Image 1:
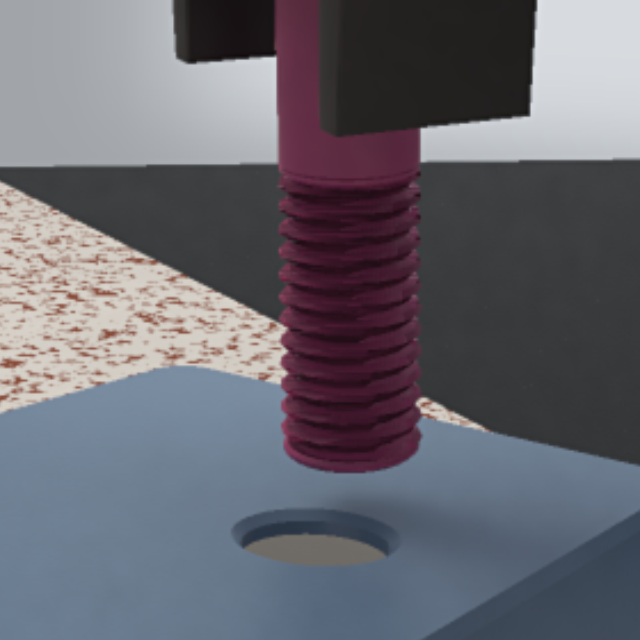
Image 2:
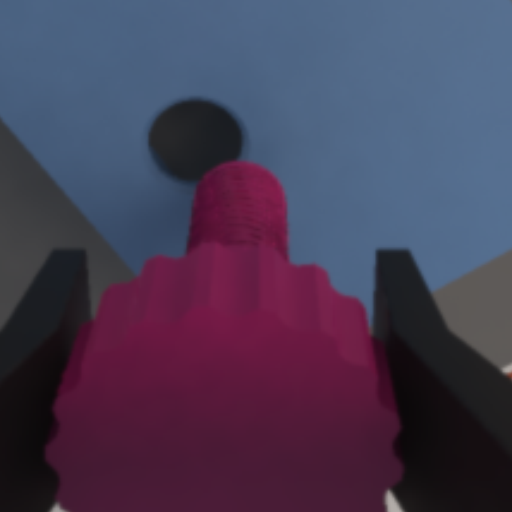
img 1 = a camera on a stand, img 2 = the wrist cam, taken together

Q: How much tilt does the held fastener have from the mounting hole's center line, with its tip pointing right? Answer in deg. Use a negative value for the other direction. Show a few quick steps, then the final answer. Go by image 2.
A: Tip at (240, 202)
50 mm back along its center line: (231, 361)
If it were straight, that would be at (254, 395)
The difference has a component of 22.2 px left
At about 7.92 px/mm, that's 22.2 / 7.92 = 2.8 mm
Its back end leans asin(2.8 / 50) = 3° that way, so its tip points right
So: 3
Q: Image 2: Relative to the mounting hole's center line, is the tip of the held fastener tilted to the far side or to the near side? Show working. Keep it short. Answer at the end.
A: If it were straight, the held fastener would be seen about 29° from end-on
It's seen about 23° from end-on
Its back end leans 29 - 23 = 6° to the near side, so its tip points to the far side
So: far side
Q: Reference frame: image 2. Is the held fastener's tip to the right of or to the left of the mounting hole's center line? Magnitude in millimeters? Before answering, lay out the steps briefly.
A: Tip at (240, 202), mounting hole at (195, 146)
Gap along the axis ≈ 7.2 mm
Pushed straight in, it lands at (239, 182)
Its miss has a component of 42.1 px right
Scale that way ≈ 5.83 px/mm
Offset = 42.1 / 5.83 = 7.2 mm
So: right, 7.2 mm
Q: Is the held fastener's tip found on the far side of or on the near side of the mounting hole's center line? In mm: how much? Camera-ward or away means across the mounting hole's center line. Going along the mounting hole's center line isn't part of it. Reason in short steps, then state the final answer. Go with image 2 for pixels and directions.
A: Image 2: tip at (240, 202), mounting hole at (195, 146)
Image 1: tip at (351, 448), mounting hole at (316, 535)
Let g be the gap along the axis, d the offset away from image 2's camera, and s the offset to the right in image 2
s ≈ 7.2 mm
In image 2 it looks 9.3 mm out along the axis: 0.44 g + 0.9 d - 0.04 s = 9.3
In image 1 it looks 9.9 mm out along the axis: 0.94 g + 0.14 d + 0.3 s = 9.9
Solving: g = 7.2 mm, d = 7.1 mm
So: far side, 7.1 mm
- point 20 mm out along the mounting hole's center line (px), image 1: (328, 356)
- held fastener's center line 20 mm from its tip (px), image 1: (350, 278)
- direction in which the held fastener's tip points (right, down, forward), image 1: [0.00, 0.97, 0.24]
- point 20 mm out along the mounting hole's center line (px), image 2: (195, 204)
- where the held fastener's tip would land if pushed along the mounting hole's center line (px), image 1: (347, 509)
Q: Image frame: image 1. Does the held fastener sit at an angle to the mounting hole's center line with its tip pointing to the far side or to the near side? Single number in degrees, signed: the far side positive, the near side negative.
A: 6
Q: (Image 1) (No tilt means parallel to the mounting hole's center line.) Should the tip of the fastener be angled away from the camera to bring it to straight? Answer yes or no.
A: no
